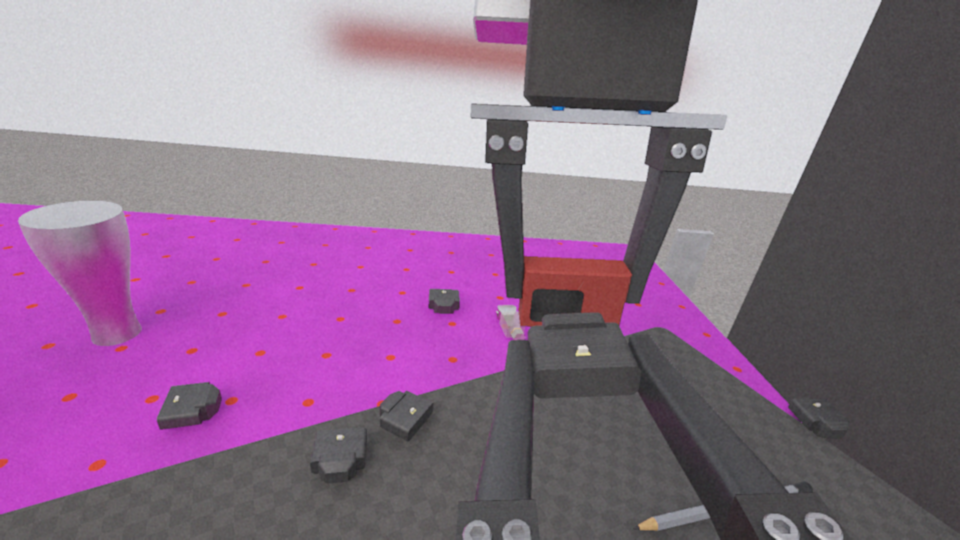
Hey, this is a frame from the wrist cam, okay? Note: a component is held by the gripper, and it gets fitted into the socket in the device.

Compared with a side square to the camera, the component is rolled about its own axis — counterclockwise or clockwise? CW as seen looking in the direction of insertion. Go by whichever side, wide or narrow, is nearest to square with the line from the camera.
clockwise

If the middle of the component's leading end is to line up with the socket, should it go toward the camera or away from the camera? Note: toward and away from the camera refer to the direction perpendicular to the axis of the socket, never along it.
away

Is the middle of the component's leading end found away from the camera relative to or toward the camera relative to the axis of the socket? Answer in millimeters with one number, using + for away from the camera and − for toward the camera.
-9.8

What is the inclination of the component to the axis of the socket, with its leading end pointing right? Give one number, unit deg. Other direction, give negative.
0

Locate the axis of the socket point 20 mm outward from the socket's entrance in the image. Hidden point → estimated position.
(563, 331)

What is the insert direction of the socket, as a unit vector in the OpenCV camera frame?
[0.02, -0.46, 0.89]

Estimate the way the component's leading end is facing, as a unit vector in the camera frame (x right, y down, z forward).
[0.02, -0.46, 0.89]

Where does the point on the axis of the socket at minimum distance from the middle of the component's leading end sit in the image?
(566, 345)

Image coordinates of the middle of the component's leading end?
(569, 324)

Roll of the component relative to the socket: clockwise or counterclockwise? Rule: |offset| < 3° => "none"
counterclockwise

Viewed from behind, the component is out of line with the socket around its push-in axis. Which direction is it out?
Counterclockwise

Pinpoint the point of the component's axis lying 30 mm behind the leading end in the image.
(584, 375)

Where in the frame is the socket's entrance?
(556, 306)

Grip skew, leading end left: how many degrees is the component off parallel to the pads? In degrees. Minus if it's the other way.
0

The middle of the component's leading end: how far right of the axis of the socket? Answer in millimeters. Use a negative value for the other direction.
+3.3

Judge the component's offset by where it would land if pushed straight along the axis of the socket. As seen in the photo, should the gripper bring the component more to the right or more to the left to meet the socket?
It should bring it more to the left.

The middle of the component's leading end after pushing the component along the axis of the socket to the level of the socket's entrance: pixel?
(558, 287)

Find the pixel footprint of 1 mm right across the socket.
2.1

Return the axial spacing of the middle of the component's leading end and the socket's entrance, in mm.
29.7 mm

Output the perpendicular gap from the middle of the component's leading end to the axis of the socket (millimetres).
10.4 mm
